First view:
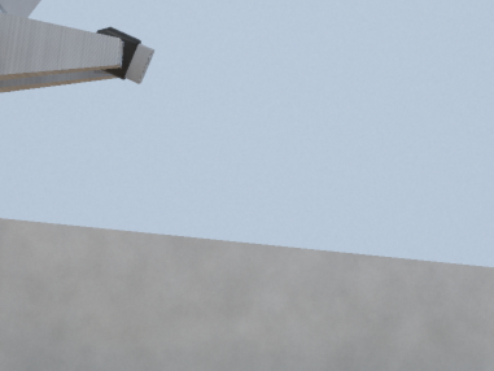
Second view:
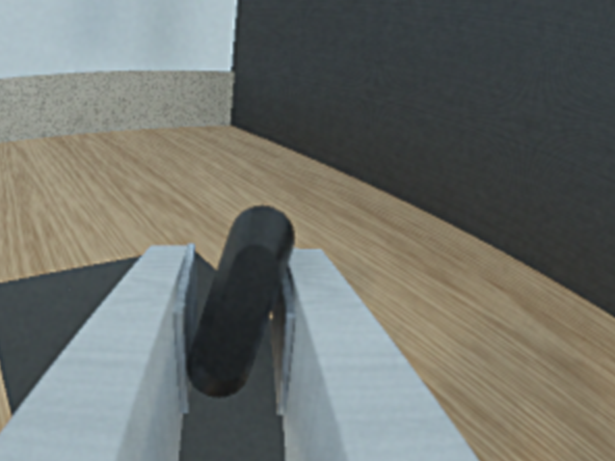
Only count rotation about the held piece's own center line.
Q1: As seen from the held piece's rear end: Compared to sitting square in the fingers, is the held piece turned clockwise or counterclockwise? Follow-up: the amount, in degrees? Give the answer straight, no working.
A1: Clockwise, 17.4°

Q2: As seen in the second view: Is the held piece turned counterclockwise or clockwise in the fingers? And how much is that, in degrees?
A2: Clockwise, 17.4°
